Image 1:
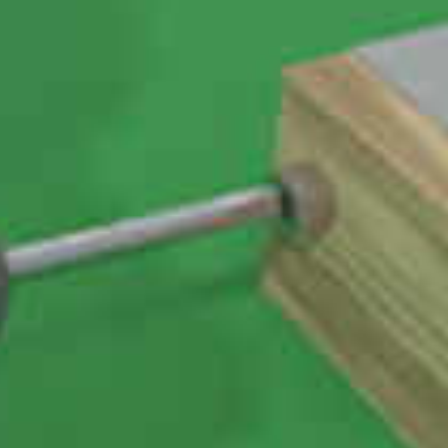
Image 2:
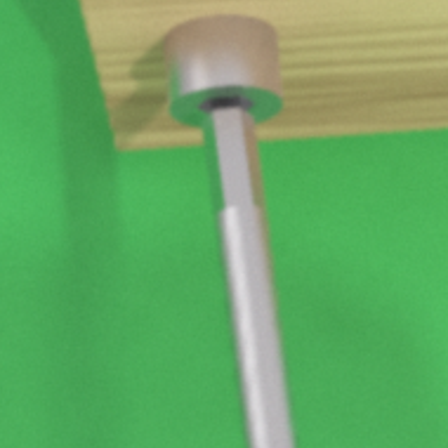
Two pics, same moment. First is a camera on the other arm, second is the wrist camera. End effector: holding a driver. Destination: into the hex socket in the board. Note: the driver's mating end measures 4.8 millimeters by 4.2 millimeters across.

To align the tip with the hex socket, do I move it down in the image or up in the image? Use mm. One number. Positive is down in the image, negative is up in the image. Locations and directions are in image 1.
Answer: 1
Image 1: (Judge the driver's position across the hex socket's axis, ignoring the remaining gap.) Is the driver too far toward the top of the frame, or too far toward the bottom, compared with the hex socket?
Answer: Too far toward the top
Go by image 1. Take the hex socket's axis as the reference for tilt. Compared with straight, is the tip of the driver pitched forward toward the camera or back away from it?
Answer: The tip is pitched back away from the camera.
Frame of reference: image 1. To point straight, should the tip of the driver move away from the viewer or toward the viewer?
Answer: toward
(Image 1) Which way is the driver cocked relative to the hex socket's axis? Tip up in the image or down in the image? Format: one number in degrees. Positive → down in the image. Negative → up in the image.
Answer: 2
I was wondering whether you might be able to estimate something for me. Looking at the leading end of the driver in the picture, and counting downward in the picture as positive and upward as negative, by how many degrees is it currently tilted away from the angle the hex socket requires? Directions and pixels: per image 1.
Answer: +2°
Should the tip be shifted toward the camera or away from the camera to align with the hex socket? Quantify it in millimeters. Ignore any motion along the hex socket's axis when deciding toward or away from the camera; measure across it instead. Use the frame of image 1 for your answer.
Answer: 1 mm away
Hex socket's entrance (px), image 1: (279, 205)
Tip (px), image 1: (272, 201)
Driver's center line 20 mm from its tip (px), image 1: (161, 229)
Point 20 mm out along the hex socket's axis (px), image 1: (164, 240)
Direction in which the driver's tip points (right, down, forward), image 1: [0.81, -0.22, 0.54]
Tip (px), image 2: (226, 117)
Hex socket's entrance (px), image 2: (226, 107)
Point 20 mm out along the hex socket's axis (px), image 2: (242, 317)
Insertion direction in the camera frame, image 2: [-0.09, -0.98, 0.18]
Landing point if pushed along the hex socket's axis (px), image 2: (225, 103)
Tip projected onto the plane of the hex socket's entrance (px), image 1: (280, 199)
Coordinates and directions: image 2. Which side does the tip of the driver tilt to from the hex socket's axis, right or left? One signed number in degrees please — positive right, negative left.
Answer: -3
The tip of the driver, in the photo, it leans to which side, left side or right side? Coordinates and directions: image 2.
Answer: left
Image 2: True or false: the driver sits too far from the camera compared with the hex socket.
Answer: False
